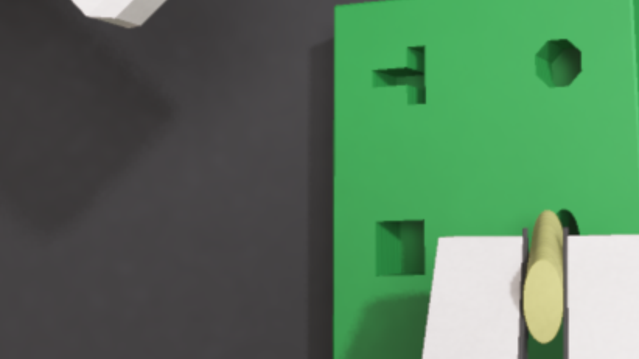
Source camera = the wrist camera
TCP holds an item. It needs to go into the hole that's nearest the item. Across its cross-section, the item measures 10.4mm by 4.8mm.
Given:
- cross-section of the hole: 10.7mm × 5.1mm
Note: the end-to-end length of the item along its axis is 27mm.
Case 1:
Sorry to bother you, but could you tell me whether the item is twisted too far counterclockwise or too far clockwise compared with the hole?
Clockwise

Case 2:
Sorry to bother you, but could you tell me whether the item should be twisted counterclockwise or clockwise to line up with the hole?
Counterclockwise

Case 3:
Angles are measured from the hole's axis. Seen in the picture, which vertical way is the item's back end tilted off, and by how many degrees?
Down, 15°

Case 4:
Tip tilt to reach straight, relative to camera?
14° toward the camera.

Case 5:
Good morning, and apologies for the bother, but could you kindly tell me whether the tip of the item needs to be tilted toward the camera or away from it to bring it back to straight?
Toward

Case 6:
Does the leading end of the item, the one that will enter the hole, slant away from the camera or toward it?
away
